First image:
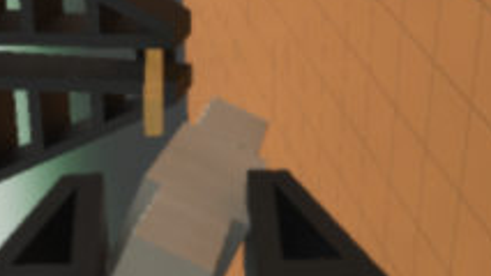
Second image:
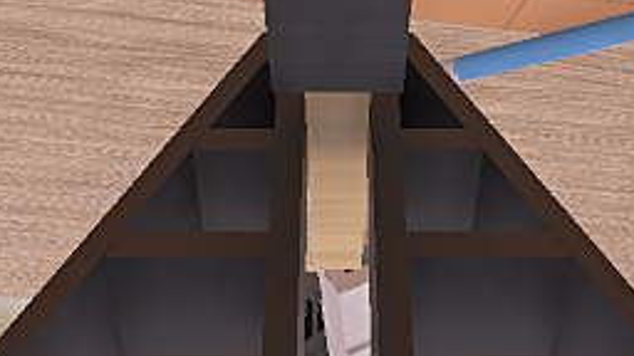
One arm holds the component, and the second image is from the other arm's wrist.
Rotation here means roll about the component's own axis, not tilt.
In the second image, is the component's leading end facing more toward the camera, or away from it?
Toward

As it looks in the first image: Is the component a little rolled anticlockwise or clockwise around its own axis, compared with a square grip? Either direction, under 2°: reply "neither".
Clockwise

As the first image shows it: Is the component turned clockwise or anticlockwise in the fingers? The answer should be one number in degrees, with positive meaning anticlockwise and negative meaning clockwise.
-25

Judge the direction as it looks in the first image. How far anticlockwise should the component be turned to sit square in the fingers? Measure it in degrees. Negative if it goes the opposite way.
25
